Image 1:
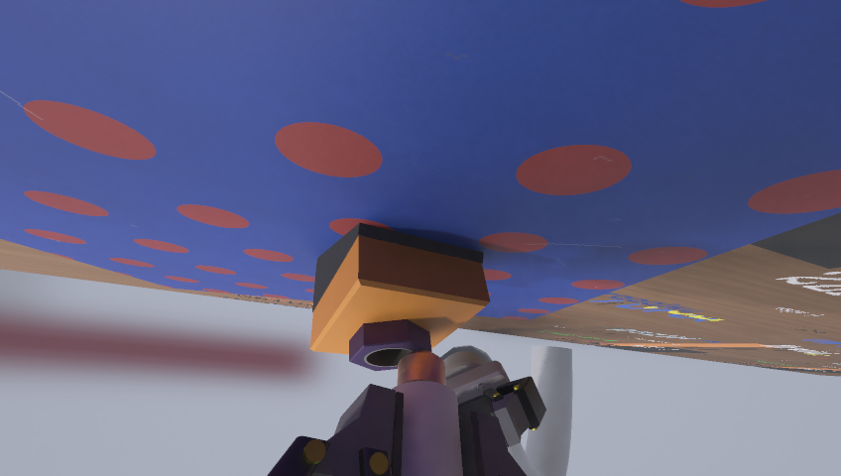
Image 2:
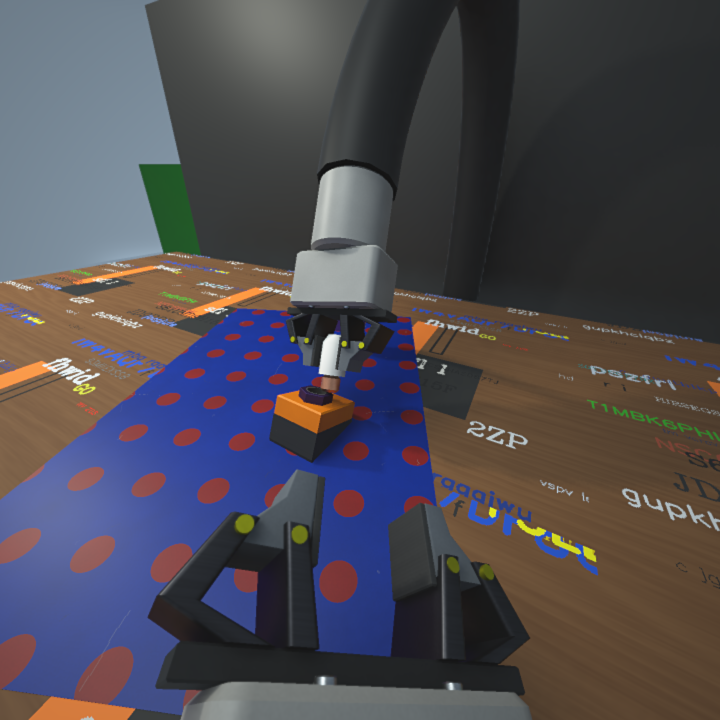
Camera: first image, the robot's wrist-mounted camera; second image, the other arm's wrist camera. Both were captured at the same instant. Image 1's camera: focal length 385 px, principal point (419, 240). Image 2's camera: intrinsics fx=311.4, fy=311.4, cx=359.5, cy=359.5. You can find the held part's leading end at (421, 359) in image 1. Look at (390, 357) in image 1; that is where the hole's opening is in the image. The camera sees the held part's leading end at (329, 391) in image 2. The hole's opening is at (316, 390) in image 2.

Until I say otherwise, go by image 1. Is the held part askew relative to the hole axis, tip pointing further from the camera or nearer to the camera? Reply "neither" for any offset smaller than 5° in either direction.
Further

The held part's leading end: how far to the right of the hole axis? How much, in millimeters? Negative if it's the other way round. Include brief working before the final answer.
Tip at (421, 359), hole at (390, 357)
Gap along the axis ≈ 1.4 mm
Pushed straight in, it lands at (421, 355)
Its miss has a component of 30.7 px to the right
Scale that way ≈ 2.94 px/mm
Offset = 30.7 / 2.94 = 10.4 mm
=> +10.4

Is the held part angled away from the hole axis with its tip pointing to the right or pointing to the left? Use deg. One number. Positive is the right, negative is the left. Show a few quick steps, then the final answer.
Tip at (421, 359)
30 mm back along its center line: (421, 454)
If it were straight, that would be at (430, 460)
The difference has a component of 8.9 px to the left
At about 3.49 px/mm, that's 8.9 / 3.49 = 2.6 mm
Its back end leans asin(2.6 / 30) = 5° that way, so its tip points to the right
=> +5
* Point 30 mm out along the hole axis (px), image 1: (394, 457)
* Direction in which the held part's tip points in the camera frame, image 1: [0.00, -0.65, 0.76]
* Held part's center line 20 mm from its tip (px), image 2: (332, 368)
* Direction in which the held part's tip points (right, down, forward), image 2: [-0.14, 0.99, -0.04]
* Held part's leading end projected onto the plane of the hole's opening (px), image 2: (329, 393)

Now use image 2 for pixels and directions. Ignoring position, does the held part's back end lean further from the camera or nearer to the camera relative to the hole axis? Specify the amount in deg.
13° further

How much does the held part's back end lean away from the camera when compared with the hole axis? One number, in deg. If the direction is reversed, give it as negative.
+13

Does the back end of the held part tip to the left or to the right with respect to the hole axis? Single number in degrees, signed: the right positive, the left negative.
-4

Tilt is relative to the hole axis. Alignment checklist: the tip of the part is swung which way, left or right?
right
